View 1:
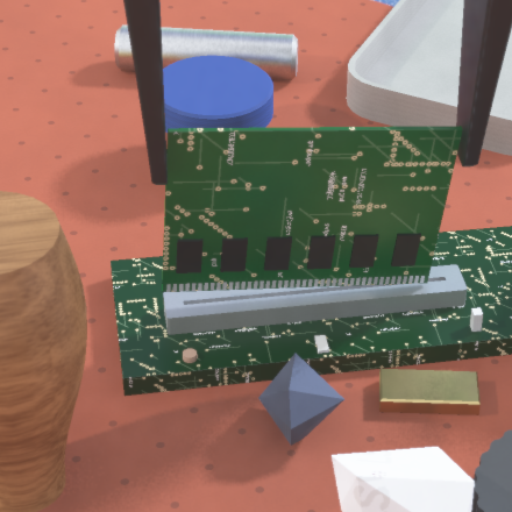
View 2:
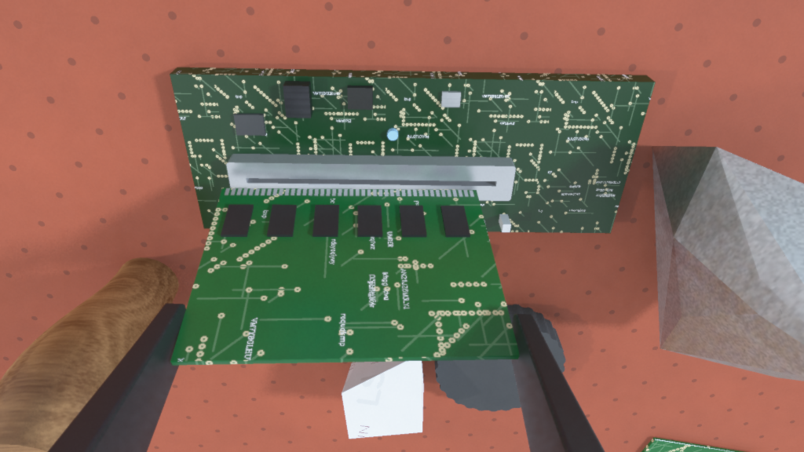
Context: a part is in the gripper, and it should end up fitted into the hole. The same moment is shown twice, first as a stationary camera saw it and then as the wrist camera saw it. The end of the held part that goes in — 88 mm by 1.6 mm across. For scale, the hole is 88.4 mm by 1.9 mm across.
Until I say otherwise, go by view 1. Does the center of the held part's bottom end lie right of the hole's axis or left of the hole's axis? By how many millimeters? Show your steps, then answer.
Leading end at (297, 286), hole at (317, 290)
Gap along the axis ≈ 3.7 mm
Pushed straight in, it lands at (297, 294)
Its miss has a component of 19.9 px left
Scale that way ≈ 3.02 px/mm
Offset = 19.9 / 3.02 = 6.6 mm
=> Left, 6.6 mm

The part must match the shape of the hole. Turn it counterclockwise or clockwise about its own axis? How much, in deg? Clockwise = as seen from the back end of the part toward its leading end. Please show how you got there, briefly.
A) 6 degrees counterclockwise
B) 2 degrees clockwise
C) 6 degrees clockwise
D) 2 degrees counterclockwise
Across its leading end, its midline runs from (168, 290) to (420, 281)
Matched to the hole, that would run from (169, 293) to (419, 279)
So it's rolled about 2° clockwise
=> D

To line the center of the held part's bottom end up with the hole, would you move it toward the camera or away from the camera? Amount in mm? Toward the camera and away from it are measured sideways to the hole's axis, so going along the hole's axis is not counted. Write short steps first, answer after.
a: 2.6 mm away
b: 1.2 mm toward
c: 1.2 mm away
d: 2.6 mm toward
View 1: leading end at (297, 286), hole at (317, 290)
View 2: leading end at (351, 190), hole at (372, 182)
Let g be the gap along the axis, d the offset away from view 1's camera, and s the offset to the right in view 1
s ≈ -6.6 mm
In view 1 it looks 1.2 mm out along the axis: 0.78 g + 0.63 d + 0.01 s = 1.2
In view 2 it looks 3.3 mm out along the axis: 0.48 g - 0.87 d + 0.11 s = 3.3
Solving: g = 3.7 mm, d = -2.6 mm
=> a

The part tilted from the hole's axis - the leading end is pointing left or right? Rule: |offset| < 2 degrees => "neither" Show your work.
Leading end at (297, 286)
50 mm back along its center line: (312, 175)
If it were straight, that would be at (300, 159)
The difference has a component of 12.7 px right
At about 3.27 px/mm, that's 12.7 / 3.27 = 3.9 mm
Its back end leans asin(3.9 / 50) = 4° that way, so its leading end points left
=> Left

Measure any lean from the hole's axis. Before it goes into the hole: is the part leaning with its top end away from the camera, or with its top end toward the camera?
toward

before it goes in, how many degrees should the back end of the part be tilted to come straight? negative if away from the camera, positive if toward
-8°

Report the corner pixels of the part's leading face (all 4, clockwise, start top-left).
(168, 288), (420, 280), (421, 283), (168, 292)

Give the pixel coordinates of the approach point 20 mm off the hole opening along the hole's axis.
(318, 242)

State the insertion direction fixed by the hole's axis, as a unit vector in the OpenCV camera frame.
[-0.07, 0.79, 0.61]

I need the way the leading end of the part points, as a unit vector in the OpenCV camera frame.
[-0.15, 0.69, 0.71]

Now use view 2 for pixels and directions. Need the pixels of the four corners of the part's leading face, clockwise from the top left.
(228, 187), (470, 189), (469, 192), (229, 191)

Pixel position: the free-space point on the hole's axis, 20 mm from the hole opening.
(370, 212)

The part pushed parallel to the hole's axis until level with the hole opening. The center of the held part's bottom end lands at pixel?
(352, 185)
